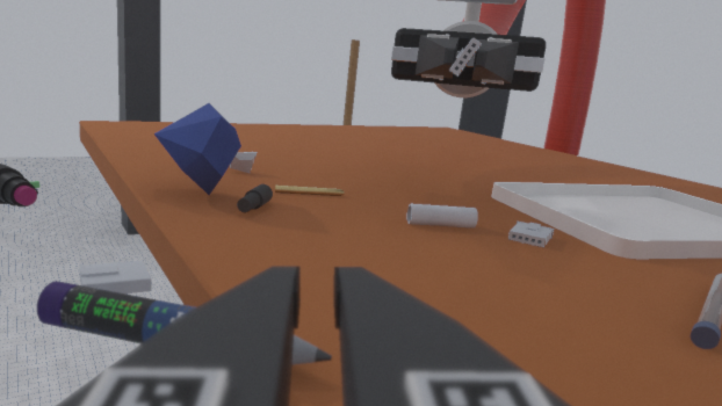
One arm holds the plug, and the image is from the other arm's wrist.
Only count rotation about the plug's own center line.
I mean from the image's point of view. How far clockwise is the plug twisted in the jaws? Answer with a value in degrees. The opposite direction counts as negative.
+29.3
